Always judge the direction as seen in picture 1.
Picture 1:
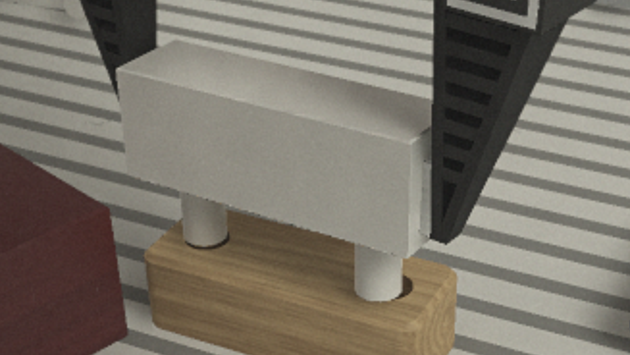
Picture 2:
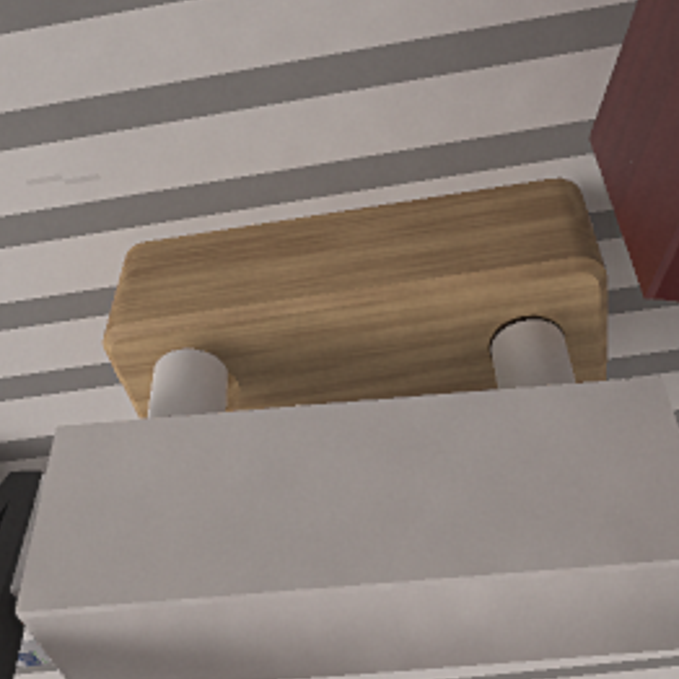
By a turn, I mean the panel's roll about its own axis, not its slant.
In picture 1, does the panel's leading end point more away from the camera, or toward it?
away
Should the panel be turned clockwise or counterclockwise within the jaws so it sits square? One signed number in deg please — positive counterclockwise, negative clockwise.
-4.0
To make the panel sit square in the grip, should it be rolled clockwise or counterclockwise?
clockwise
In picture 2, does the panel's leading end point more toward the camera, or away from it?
away
